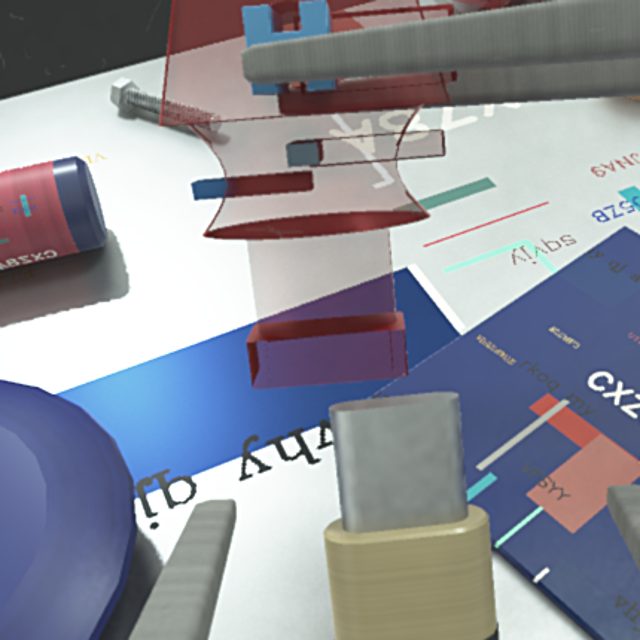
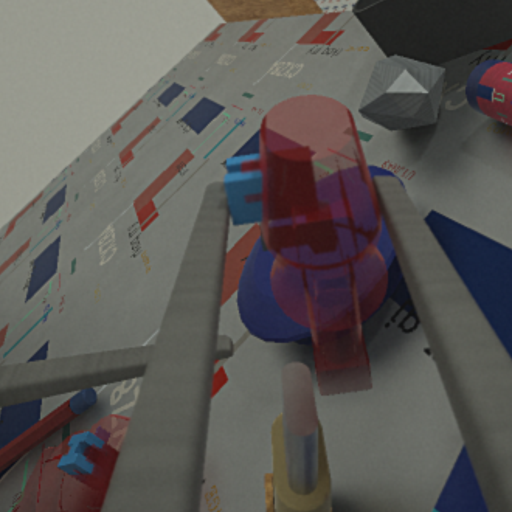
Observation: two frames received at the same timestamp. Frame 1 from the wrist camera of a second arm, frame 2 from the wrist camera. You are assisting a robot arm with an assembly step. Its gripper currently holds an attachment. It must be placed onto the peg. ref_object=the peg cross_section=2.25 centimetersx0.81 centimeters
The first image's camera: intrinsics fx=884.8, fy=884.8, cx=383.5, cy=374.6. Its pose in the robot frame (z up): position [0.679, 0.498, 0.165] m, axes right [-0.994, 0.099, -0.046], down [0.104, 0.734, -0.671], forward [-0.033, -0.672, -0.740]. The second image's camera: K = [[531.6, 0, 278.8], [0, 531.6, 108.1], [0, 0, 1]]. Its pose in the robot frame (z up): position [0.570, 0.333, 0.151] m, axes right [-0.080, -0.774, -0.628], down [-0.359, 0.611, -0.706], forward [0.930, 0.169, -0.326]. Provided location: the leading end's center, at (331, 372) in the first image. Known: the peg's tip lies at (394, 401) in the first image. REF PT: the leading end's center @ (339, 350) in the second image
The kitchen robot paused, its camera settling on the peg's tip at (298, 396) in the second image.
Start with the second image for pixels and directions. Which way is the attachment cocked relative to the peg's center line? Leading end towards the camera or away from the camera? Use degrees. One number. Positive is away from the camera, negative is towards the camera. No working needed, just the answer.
+2
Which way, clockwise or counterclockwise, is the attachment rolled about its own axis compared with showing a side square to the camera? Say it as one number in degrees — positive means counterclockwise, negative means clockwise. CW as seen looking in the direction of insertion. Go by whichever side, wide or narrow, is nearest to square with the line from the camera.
+1
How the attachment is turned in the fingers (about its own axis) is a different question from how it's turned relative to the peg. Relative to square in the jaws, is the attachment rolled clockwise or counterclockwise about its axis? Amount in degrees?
0°
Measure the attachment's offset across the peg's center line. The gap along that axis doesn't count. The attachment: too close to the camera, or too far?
Too far
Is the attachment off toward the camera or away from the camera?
away from the camera
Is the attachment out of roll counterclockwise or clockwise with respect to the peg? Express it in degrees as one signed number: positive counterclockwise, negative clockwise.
-3
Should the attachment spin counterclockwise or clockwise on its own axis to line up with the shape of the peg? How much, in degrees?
3° counterclockwise
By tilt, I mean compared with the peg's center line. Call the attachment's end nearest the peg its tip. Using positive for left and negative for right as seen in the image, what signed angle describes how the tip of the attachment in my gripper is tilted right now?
-7°
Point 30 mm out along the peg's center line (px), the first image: (377, 225)
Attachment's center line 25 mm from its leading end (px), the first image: (318, 238)
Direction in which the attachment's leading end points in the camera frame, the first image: [0.08, 0.95, 0.30]
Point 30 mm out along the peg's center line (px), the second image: (297, 305)
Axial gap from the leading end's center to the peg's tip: 3.9 mm
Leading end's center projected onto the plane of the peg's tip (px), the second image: (338, 360)
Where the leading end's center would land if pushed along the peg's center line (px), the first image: (334, 393)
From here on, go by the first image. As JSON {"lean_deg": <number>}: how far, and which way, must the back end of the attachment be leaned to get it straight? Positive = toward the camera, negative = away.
{"lean_deg": -7}
